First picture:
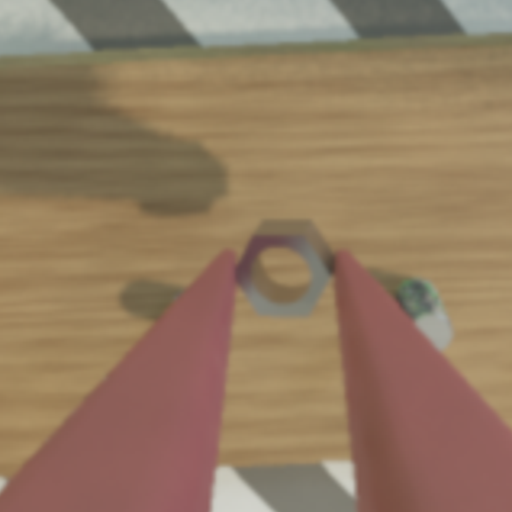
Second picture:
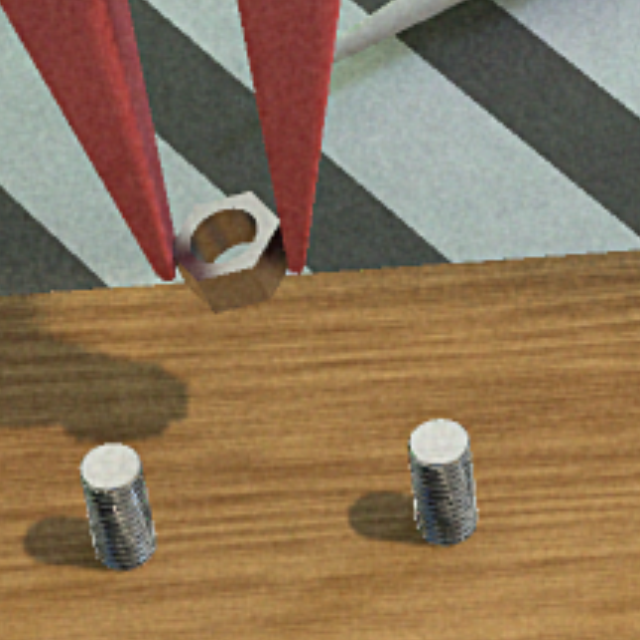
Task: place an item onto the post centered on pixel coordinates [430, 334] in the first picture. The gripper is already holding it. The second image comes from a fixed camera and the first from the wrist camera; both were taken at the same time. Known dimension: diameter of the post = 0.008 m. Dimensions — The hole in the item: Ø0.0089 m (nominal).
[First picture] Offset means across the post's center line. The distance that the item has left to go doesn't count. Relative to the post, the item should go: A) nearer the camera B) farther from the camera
B
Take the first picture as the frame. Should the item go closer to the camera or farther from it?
Farther
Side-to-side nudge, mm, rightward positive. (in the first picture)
18.5 mm
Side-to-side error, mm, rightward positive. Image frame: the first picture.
-18.5 mm
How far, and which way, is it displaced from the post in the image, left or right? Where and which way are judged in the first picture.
18.5 mm left
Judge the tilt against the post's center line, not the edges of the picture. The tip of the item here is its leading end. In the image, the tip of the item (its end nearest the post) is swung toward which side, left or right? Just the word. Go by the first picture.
right
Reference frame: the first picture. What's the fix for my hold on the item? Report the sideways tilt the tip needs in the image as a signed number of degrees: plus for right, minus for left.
-13.2°
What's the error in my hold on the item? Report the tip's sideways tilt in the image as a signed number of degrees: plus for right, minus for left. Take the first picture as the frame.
13.2°
